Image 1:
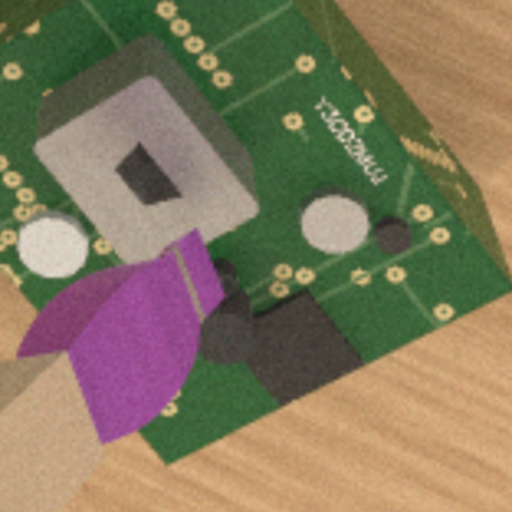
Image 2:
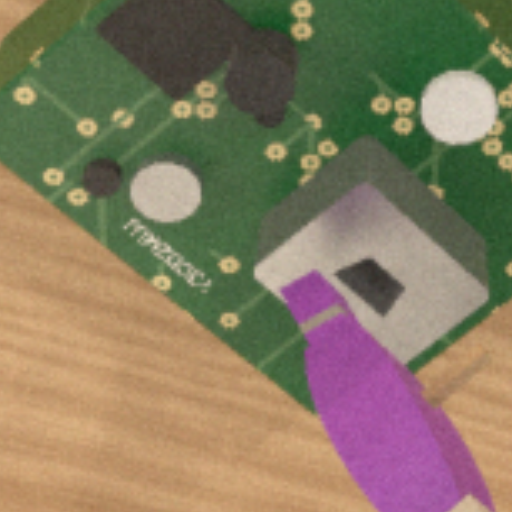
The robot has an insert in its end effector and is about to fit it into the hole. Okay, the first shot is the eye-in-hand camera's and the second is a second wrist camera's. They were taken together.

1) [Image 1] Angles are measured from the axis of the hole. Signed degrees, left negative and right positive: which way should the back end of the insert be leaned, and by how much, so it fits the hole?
+24°
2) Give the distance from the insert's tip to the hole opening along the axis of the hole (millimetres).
6.9
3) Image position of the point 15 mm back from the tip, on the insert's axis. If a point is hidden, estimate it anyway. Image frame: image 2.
(378, 404)
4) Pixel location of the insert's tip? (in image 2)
(313, 293)
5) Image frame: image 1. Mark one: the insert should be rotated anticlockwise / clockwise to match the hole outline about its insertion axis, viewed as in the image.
anticlockwise
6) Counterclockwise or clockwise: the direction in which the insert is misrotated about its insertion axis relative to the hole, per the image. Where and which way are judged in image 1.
clockwise
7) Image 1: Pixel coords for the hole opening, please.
(145, 178)
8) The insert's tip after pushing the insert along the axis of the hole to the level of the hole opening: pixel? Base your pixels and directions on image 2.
(317, 249)
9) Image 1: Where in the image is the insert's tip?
(195, 263)
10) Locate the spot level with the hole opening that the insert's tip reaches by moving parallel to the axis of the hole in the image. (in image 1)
(193, 222)
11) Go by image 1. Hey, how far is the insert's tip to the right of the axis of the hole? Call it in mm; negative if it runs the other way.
4.7
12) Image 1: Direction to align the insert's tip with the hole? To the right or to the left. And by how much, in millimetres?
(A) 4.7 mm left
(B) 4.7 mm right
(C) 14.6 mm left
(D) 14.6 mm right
A
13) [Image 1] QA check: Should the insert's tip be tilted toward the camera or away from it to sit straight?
The tip should be tilted 12° toward the camera.
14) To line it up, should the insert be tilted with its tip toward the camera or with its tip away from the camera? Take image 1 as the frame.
Tilt it 12° with its tip toward the camera.
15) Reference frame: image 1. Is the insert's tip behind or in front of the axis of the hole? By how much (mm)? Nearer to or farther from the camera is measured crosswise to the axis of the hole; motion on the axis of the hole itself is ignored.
4.9 mm behind
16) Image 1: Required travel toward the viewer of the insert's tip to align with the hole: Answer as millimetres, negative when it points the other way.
4.9
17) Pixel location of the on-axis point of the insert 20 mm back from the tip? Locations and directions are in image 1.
(108, 351)
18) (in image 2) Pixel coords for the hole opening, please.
(373, 284)
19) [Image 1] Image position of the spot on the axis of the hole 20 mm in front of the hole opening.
(146, 305)
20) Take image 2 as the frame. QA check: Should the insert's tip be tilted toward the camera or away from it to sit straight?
The tip should be tilted 6° away from the camera.
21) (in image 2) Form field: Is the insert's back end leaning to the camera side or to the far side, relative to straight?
The back end leans 6° to the far side.
